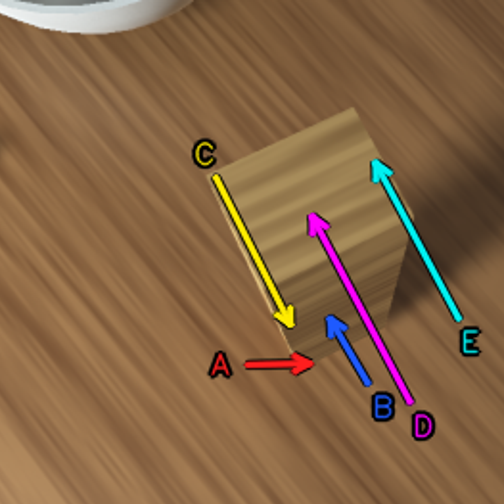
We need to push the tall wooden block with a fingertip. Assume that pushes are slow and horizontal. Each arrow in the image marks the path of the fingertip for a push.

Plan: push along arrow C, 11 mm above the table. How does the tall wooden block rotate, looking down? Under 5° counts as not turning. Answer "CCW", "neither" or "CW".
CCW
